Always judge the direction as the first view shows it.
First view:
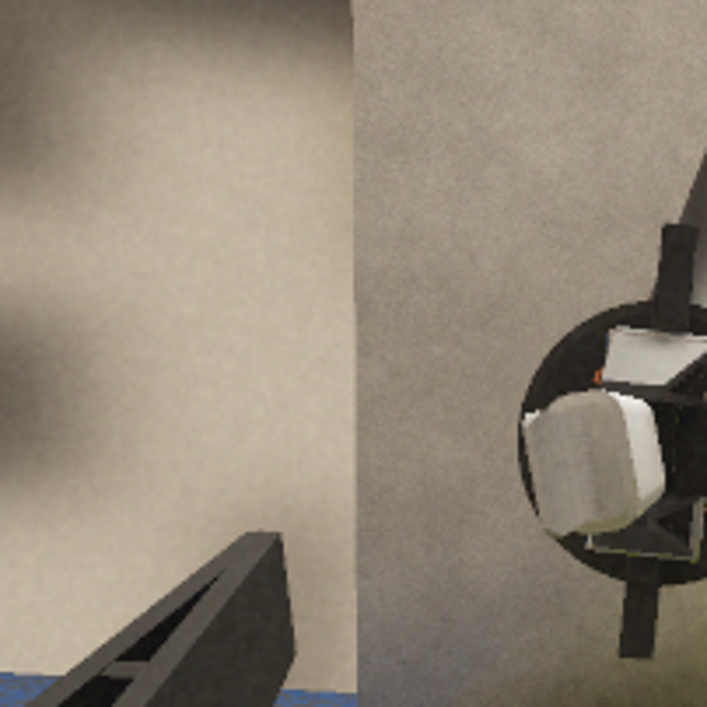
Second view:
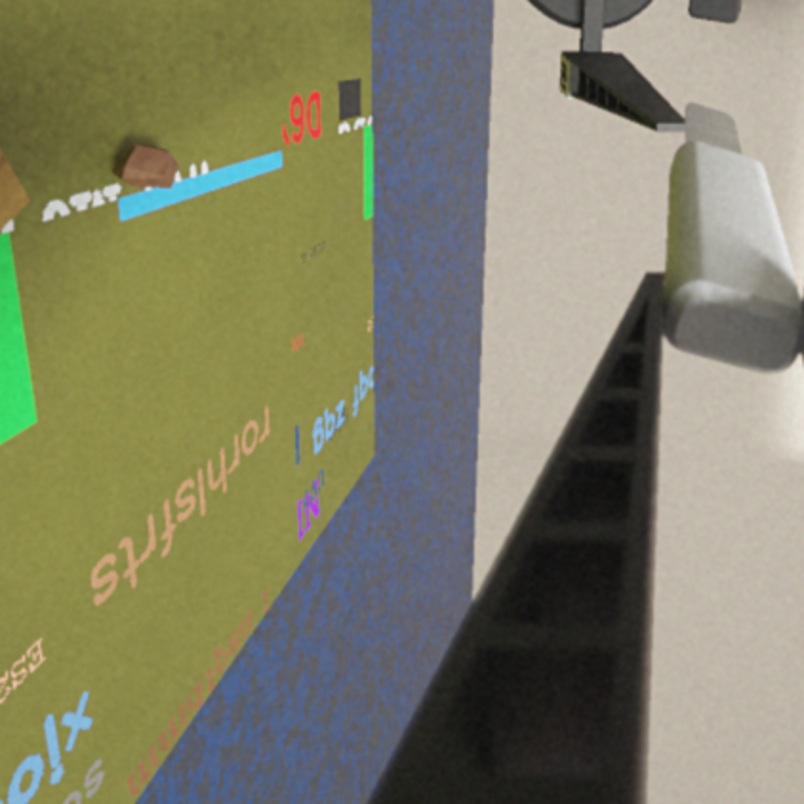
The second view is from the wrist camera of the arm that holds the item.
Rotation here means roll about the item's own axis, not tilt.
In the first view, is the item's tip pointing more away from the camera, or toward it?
toward

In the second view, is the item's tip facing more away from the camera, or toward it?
away

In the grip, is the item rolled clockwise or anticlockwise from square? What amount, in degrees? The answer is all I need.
anticlockwise, 16 degrees
